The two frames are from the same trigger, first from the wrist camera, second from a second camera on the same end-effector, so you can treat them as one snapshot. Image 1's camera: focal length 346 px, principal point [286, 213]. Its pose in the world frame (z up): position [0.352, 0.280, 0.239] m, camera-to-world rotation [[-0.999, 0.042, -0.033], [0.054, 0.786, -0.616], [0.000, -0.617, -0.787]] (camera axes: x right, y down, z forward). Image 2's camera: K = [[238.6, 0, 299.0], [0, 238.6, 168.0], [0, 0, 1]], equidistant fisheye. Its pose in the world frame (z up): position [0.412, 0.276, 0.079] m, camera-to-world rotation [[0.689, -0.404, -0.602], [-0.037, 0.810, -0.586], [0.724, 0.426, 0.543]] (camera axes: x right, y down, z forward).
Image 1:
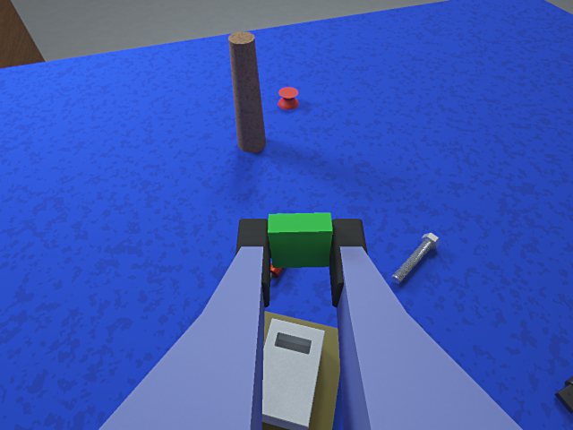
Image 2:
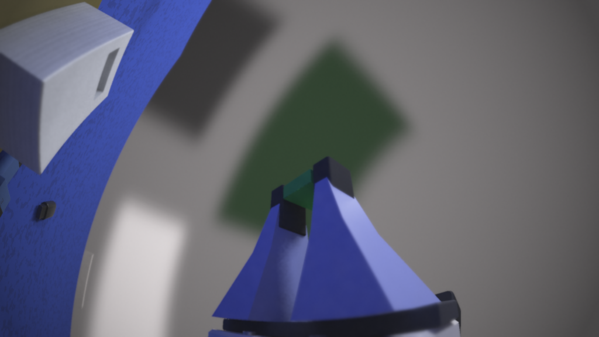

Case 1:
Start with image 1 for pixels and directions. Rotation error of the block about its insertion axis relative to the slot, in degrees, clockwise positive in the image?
-14
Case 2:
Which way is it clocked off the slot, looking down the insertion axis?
Counterclockwise
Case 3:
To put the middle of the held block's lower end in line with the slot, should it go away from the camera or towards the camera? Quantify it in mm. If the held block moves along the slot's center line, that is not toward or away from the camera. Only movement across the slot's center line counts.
0.2 mm away
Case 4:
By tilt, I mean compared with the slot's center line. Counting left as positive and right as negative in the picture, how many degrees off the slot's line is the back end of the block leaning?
2°
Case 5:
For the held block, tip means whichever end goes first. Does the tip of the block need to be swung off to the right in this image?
No.
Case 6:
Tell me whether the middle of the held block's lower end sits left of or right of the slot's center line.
right
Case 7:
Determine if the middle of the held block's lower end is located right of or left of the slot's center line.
right
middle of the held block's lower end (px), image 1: [300, 258]
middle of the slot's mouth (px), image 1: [293, 343]
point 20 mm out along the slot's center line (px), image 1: [293, 330]
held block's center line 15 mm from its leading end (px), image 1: [300, 232]
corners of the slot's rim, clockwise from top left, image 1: [277, 331], [311, 340], [309, 354], [274, 345]
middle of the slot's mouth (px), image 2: [105, 74]
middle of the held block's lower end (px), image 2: [296, 184]
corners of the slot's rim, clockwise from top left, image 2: [108, 53], [120, 47], [103, 91], [93, 101]
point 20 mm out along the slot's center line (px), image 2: [150, 100]
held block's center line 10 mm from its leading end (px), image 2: [312, 191]
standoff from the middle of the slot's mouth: 89.0 mm
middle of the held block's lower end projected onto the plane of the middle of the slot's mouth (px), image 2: [104, 76]
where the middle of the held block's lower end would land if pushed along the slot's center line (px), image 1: [295, 343]
